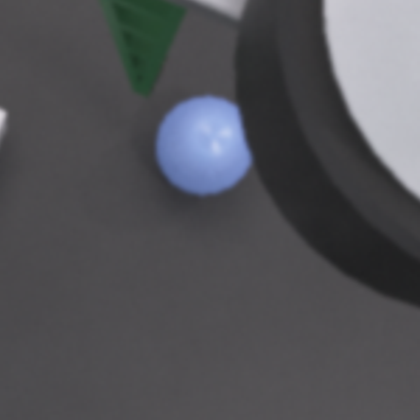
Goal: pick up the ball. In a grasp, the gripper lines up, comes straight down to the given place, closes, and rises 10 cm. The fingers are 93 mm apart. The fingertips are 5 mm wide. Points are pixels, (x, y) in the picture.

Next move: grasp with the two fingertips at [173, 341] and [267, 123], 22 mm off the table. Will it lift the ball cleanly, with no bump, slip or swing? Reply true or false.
false
